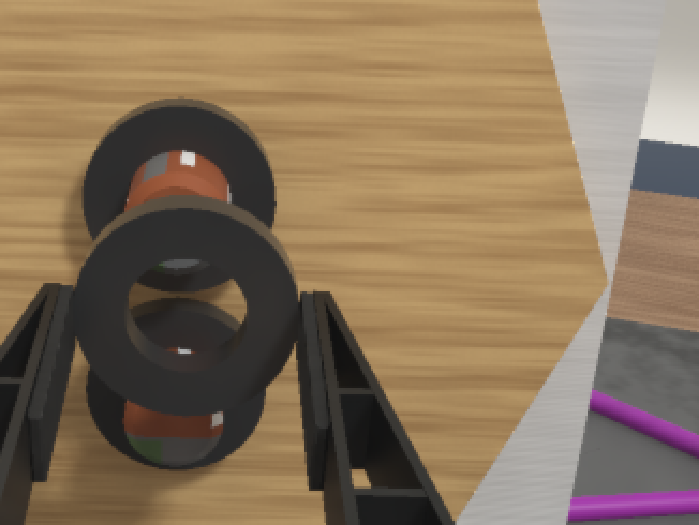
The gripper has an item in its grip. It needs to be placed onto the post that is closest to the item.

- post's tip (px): (176, 228)
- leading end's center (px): (187, 299)
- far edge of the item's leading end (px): (178, 396)
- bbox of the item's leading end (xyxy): [78, 194, 297, 396]
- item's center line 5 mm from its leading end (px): (186, 312)
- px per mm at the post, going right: 5.7
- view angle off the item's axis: 23°
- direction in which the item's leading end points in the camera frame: [0.03, -0.44, 0.90]
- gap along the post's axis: 17 mm
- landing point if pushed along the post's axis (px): (190, 263)
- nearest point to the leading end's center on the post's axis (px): (172, 261)
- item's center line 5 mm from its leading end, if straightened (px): (187, 311)
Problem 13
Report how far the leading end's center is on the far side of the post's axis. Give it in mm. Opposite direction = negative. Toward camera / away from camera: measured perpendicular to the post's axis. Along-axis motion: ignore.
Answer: 6
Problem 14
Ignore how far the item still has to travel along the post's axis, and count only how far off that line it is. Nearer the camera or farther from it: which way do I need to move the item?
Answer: Nearer the camera.
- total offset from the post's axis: 7 mm
